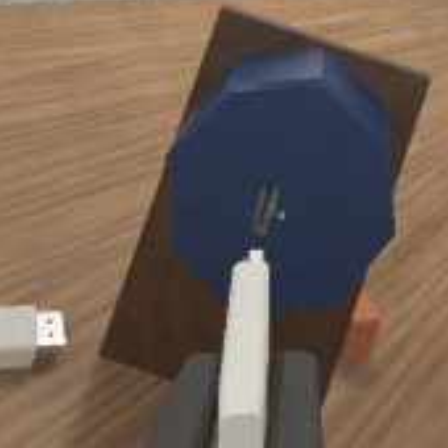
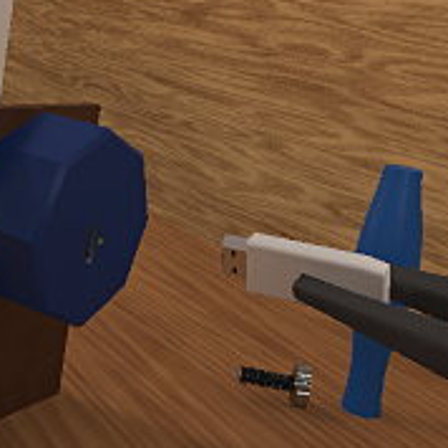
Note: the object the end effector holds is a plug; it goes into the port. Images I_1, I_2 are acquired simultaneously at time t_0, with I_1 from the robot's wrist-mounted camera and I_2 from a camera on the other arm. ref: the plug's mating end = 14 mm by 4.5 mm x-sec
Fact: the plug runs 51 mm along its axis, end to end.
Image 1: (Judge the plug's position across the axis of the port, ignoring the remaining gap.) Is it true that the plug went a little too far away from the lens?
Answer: No
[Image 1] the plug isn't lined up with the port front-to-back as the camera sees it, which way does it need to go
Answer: back, away from the camera
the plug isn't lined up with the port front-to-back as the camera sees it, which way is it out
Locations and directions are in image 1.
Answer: forward, toward the camera
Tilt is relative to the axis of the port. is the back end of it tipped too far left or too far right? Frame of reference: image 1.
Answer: right
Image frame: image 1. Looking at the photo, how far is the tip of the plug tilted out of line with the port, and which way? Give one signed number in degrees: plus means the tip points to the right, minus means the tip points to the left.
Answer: -5°
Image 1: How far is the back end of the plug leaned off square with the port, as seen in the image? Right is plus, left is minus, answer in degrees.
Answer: 5°
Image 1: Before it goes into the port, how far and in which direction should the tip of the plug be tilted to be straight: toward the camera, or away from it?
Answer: 3° toward the camera
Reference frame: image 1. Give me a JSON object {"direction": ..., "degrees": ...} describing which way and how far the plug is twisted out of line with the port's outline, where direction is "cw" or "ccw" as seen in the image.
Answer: {"direction": "ccw", "degrees": 19}
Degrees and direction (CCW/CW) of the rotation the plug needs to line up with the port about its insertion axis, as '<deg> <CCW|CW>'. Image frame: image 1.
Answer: 19 CW
